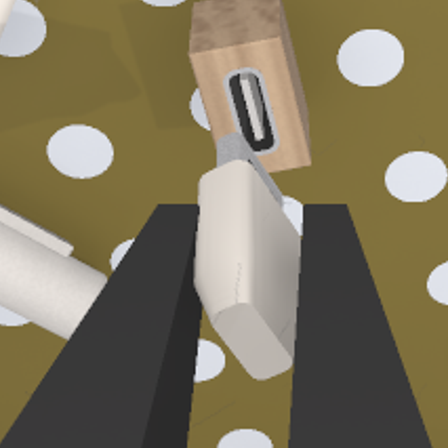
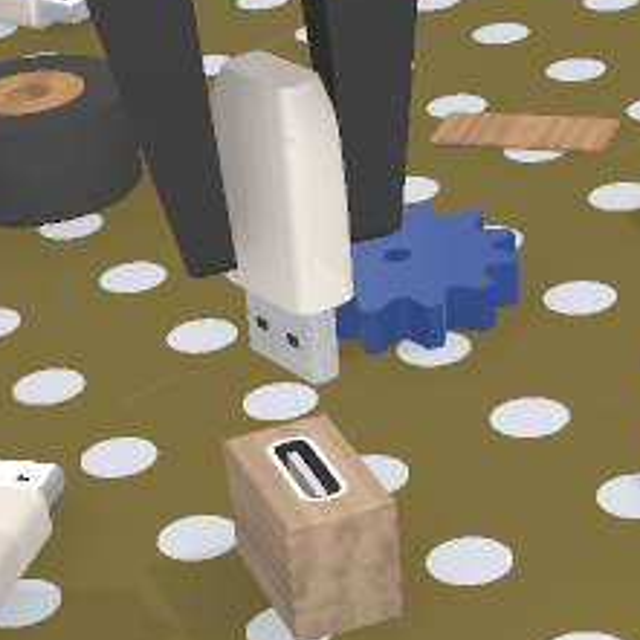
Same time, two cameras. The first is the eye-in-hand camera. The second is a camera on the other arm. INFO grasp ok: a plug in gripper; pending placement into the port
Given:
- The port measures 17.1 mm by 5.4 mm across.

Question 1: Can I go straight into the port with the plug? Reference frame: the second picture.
Not yet. Twist the plug 16° clockwise, as seen from its rear end. Then slide it straight in.
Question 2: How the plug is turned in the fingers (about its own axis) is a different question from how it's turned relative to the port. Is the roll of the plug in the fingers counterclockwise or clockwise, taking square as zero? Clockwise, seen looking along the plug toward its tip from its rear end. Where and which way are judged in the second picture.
Counterclockwise
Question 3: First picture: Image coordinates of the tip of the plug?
[250, 169]
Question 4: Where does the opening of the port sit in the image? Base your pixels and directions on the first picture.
[251, 112]
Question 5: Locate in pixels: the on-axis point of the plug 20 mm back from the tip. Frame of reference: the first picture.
[251, 246]
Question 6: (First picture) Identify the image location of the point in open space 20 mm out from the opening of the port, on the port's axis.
[251, 178]
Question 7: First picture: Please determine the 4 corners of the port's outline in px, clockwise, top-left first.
[226, 76], [256, 70], [276, 147], [247, 153]
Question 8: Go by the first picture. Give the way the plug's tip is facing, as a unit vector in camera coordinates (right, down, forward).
[-0.07, -0.49, 0.87]
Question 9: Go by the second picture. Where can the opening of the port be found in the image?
[306, 468]
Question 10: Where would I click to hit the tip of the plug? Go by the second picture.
[294, 361]
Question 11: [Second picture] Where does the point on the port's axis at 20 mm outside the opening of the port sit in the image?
[294, 342]
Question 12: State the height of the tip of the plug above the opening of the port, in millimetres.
17.3 mm
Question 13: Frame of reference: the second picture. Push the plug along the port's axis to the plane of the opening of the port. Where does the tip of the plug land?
[305, 469]
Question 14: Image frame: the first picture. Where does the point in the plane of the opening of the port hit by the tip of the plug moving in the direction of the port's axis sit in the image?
[250, 113]
